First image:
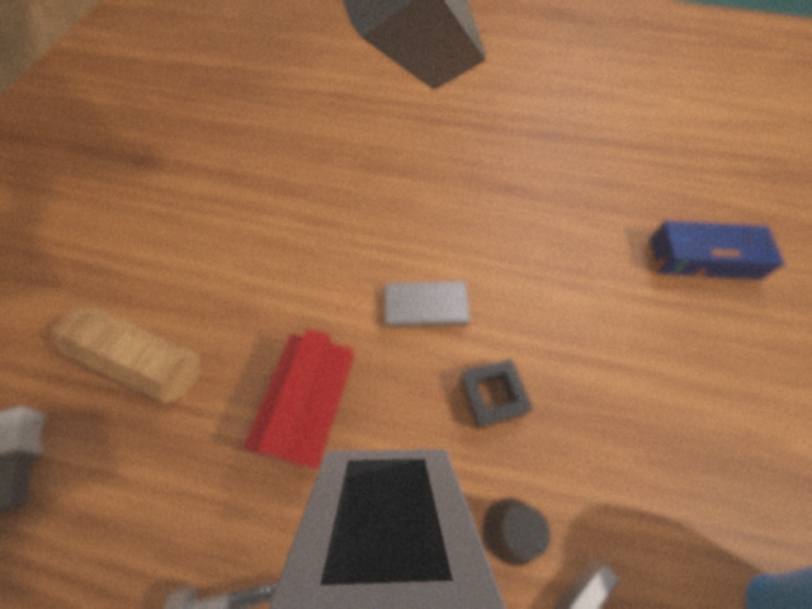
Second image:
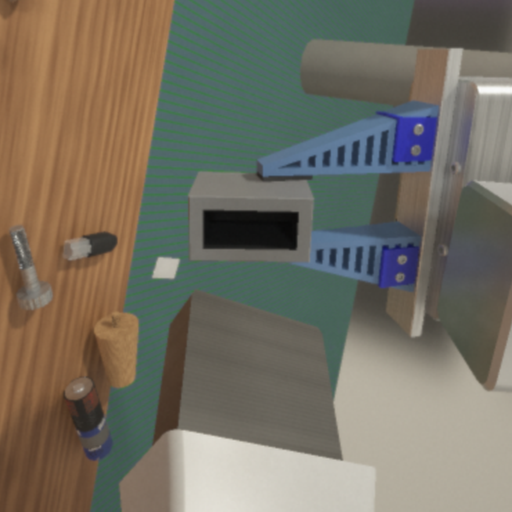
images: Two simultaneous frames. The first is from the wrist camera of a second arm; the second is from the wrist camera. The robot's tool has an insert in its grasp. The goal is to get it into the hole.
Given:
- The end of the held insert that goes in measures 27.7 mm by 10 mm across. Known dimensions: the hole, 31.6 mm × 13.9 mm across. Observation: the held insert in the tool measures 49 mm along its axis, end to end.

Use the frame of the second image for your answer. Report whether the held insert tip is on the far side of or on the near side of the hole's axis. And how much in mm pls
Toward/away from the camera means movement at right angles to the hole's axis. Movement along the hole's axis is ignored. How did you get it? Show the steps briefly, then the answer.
The second image: leading end at [247, 323], hole at [250, 230]
The first image: leading end at [434, 51], hole at [386, 504]
Let g be the gap along the axis, d the offset away from the second image's camera, and s the offset to the right in the second image
s ≈ -0.2 mm
In the second image it looks 17.9 mm out along the axis: 0.38 g + 0.92 d = 17.9
In the first image it looks 55.9 mm out along the axis: 0.88 g - 0.47 s = 55.9
Solving: g = 63.4 mm, d = -6.7 mm
=> 6.7 mm to the near side
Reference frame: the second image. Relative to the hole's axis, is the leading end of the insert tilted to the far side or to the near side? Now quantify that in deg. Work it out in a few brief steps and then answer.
If it were straight, the insert would be seen about 34° from end-on
It's seen about 55° from end-on
Its rear end leans 55 - 34 = 21° to the far side, so its leading end points to the near side
=> 21° to the near side
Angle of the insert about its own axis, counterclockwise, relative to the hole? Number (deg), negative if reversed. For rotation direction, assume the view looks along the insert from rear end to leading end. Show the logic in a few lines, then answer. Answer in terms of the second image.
Across its leading end, its midline runs from [184, 304] to [304, 339]
Matched to the hole, that would run from [178, 324] to [315, 321]
So it's rolled about 27° clockwise
=> -27
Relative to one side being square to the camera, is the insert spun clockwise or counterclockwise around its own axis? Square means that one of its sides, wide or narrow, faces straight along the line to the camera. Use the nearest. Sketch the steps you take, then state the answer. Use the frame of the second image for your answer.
Across its leading end, its midline runs from [184, 304] to [304, 339]
Square to the camera, that would run from [179, 325] to [315, 320]
So it's rolled about 29° clockwise
=> clockwise
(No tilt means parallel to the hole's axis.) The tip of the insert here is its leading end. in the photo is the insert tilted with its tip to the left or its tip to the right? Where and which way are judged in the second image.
left
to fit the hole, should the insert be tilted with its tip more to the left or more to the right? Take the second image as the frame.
right
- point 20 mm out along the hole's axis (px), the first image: [386, 364]
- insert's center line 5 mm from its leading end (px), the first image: [421, 15]
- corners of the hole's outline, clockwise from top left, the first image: [347, 459], [425, 458], [453, 581], [319, 585]
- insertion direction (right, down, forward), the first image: [0.00, 1.00, 0.04]
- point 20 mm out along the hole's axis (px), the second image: [250, 256]
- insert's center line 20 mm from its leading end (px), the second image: [249, 430]
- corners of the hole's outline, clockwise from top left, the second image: [202, 209], [299, 211], [297, 250], [202, 248]
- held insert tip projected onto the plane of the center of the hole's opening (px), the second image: [250, 211]
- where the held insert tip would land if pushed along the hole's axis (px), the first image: [433, 502]
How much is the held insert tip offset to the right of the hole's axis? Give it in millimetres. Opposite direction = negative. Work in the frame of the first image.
6.6
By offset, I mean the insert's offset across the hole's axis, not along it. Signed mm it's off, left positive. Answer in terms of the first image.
-6.6 mm
